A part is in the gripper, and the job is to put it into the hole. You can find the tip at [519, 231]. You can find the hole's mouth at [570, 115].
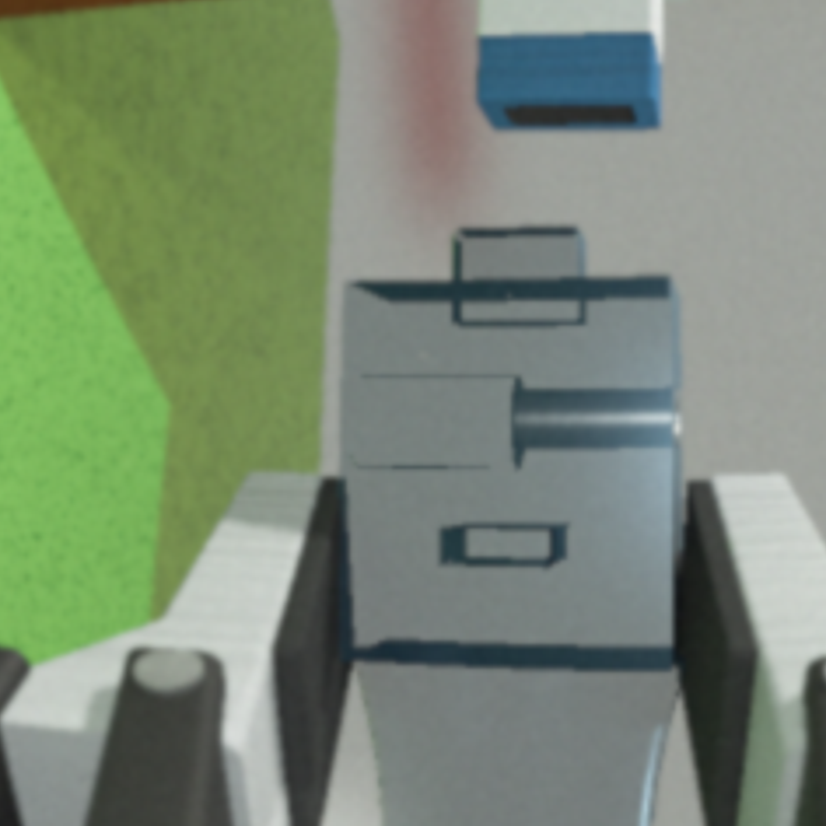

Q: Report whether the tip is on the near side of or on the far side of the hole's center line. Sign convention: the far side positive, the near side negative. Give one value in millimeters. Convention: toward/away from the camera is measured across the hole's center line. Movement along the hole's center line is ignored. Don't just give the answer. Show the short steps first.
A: Tip at [519, 231], hole at [570, 115]
Gap along the axis ≈ 12.2 mm
Pushed straight in, it lands at [524, 103]
Its miss has a component of 10.1 px to the near side
Scale that way ≈ 3.14 px/mm
Offset = 10.1 / 3.14 = 3.2 mm
So: -3.2

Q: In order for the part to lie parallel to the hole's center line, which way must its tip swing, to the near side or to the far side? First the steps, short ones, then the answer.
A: If it were straight, the part would be seen about 78° from end-on
It's seen about 80° from end-on
Its tail end leans 80 - 78 = 2° to the far side, so its tip points to the near side
So: far side

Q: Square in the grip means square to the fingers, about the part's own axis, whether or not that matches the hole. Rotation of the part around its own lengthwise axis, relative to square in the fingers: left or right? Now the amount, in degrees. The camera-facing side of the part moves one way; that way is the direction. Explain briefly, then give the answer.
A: Across its tip, its midline runs from [460, 233] to [579, 230]
Square in the fingers, that would run from [459, 231] to [580, 232]
So it's rolled about 10° left
So: left, 10 degrees

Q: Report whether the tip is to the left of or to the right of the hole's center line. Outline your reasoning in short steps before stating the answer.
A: Tip at [519, 231], hole at [570, 115]
Gap along the axis ≈ 12.2 mm
Pushed straight in, it lands at [524, 103]
Its miss has a component of 46.6 px left
Scale that way ≈ 10.57 px/mm
Offset = 46.6 / 10.57 = 4.4 mm
So: left

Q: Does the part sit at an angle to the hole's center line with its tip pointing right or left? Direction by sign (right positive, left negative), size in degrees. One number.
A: -2
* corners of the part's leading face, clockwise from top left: [454, 228], [575, 225], [583, 235], [466, 238]
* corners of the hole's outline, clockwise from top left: [500, 106], [632, 104], [638, 124], [511, 125]
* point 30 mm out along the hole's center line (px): [561, 430]
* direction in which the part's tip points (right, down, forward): [0.01, -0.97, 0.22]
